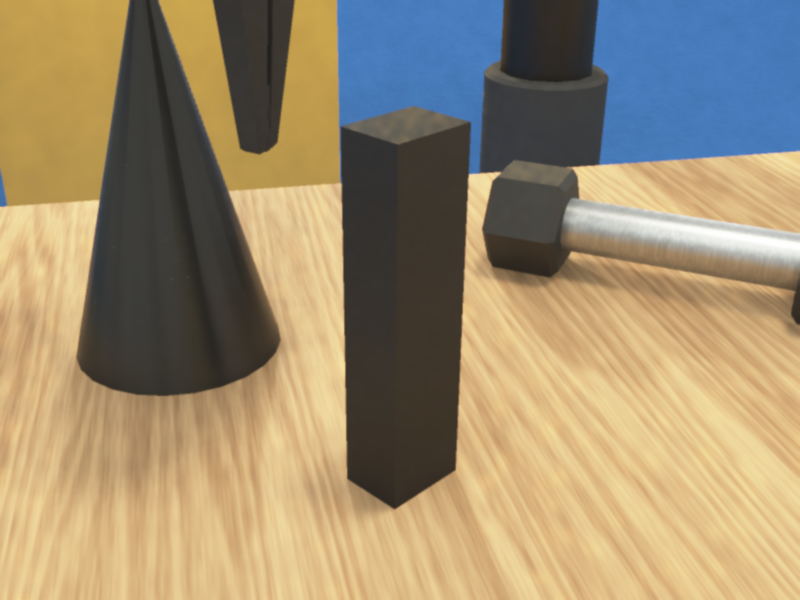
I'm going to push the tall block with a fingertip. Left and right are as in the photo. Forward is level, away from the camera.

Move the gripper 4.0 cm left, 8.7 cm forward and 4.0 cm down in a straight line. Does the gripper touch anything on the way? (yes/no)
yes
